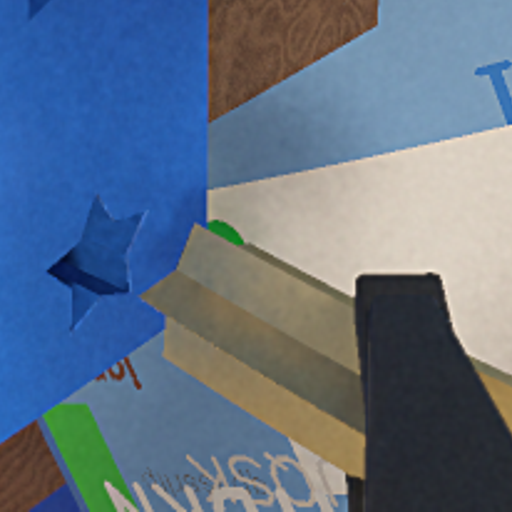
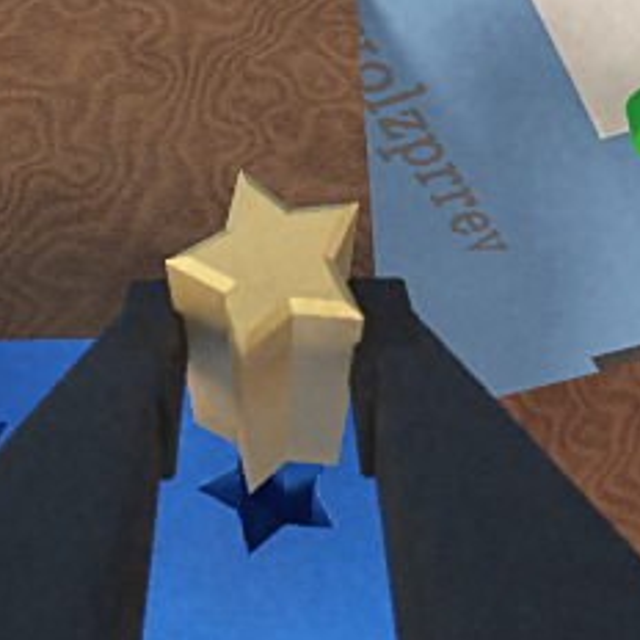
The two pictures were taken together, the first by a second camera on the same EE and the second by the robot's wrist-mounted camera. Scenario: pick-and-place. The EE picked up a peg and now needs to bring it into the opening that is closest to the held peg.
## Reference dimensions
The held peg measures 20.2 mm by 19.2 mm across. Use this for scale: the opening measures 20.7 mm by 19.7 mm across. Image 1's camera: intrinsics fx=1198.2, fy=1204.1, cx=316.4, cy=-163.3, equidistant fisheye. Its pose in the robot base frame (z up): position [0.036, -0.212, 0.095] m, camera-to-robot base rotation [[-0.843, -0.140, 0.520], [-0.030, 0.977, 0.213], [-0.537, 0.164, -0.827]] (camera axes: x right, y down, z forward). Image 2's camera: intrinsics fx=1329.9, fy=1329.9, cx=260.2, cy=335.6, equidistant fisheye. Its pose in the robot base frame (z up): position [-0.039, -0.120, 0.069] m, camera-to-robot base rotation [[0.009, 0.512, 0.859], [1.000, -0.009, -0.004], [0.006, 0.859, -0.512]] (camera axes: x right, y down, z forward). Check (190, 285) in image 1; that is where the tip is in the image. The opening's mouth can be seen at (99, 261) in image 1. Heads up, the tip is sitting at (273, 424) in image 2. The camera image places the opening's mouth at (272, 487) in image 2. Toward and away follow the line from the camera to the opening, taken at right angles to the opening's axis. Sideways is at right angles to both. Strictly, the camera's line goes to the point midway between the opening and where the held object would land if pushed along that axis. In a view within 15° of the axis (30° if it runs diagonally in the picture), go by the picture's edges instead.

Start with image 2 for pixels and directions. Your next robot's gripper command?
Swing the peg's back end 10 deg farther from the camera, pivoting on its tip. Move the peg 3.3 mm closer to the camera. Then slide it straight in.

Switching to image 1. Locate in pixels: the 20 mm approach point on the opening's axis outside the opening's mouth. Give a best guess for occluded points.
(213, 311)

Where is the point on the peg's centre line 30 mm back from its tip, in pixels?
(357, 382)

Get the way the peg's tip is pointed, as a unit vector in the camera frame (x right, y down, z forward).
[-0.74, -0.17, 0.66]

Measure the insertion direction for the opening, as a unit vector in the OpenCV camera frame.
[-0.84, -0.14, 0.52]

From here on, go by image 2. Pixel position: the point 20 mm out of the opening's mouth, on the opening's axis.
(272, 424)

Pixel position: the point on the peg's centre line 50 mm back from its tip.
(273, 280)

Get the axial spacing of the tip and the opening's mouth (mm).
13.6 mm

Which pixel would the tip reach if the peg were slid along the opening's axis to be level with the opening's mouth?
(273, 466)

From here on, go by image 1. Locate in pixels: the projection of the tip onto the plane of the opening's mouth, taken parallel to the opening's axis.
(115, 252)
